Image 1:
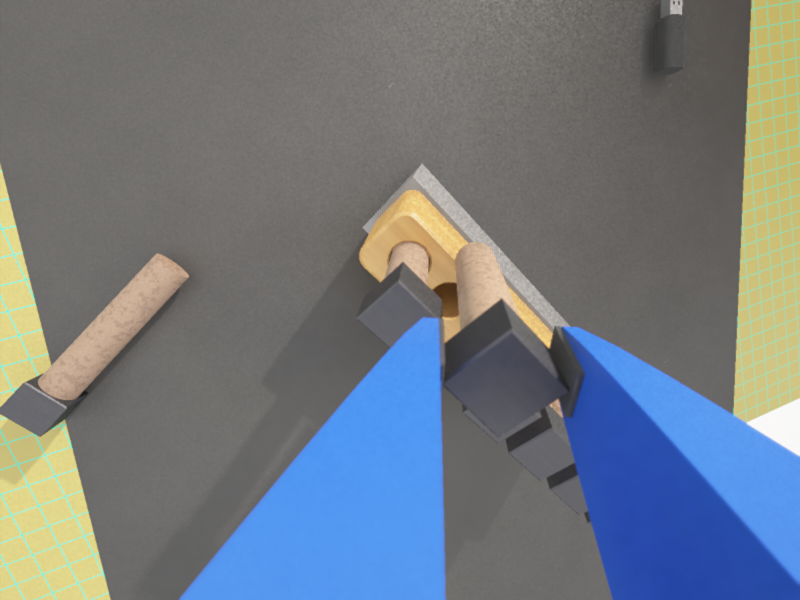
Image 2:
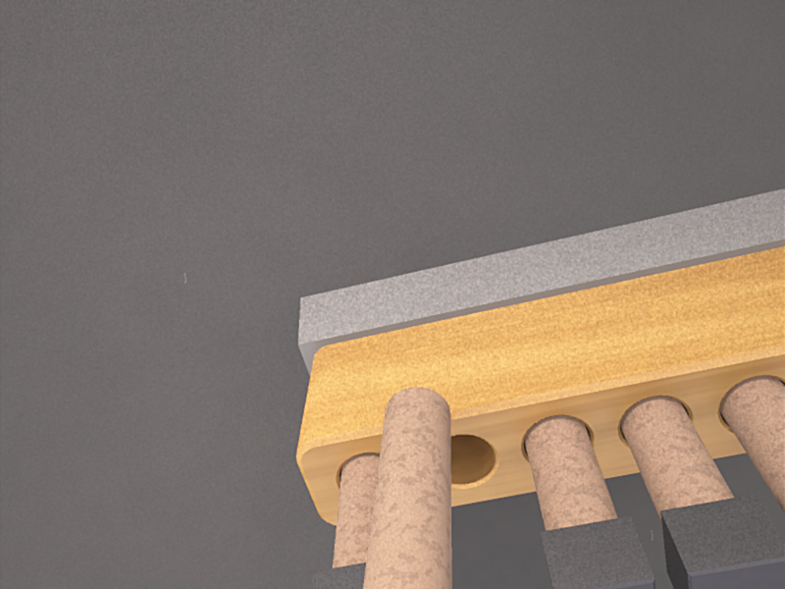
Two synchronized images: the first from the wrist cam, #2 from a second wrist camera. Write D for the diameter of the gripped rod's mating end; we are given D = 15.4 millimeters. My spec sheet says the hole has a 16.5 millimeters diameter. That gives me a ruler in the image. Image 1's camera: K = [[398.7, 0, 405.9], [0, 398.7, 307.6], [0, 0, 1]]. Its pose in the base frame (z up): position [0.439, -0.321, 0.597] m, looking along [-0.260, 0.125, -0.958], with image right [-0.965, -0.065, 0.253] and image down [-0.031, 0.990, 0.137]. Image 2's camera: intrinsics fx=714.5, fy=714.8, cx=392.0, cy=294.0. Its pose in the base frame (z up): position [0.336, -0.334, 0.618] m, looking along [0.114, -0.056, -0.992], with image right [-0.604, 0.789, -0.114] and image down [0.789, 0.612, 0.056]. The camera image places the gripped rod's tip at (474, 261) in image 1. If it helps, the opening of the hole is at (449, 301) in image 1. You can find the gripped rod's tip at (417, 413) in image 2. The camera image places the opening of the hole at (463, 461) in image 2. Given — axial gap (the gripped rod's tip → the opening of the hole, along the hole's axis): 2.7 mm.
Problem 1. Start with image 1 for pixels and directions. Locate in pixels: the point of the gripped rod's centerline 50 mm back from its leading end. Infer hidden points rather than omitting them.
(487, 314)

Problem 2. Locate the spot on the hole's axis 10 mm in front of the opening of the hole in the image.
(449, 312)

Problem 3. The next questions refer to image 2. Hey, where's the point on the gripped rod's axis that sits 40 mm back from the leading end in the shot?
(410, 546)

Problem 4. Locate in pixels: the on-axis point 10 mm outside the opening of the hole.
(466, 490)

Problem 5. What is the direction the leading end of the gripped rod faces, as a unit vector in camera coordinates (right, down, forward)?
[0.07, -0.47, 0.88]

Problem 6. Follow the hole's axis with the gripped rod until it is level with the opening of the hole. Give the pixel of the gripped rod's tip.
(417, 406)

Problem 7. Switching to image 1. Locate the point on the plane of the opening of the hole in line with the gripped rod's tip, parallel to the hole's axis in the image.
(474, 259)

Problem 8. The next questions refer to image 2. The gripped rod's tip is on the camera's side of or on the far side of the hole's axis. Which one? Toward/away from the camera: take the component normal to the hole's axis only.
Camera's side

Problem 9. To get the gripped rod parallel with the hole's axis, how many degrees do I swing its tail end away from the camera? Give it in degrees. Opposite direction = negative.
1

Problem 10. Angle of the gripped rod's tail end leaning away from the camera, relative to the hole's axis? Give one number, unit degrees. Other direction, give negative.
-1

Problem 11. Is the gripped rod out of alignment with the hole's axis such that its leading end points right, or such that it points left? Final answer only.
Right

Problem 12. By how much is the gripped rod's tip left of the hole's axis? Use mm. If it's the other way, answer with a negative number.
10

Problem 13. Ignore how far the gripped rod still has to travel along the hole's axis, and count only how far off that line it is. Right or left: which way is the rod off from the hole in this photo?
It's off to the left.

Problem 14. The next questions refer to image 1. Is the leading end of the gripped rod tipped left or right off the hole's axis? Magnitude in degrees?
0 deg

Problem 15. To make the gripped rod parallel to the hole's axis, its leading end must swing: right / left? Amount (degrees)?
0 deg

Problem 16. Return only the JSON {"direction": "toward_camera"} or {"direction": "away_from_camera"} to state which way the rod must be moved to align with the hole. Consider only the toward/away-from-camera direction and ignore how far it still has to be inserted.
{"direction": "away_from_camera"}

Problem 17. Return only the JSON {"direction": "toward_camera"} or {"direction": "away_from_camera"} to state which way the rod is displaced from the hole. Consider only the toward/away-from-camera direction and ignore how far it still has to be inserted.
{"direction": "toward_camera"}
